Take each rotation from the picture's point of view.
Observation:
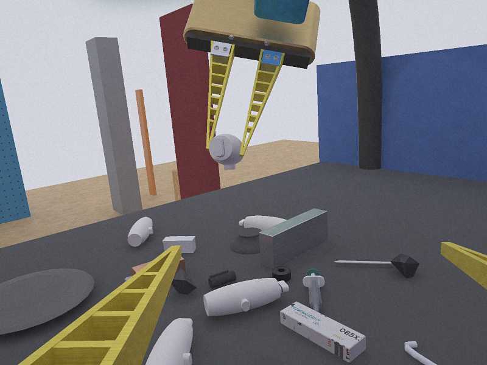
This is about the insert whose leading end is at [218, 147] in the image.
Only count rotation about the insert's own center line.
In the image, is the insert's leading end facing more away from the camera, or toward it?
toward
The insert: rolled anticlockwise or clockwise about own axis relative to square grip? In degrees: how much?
13° anticlockwise
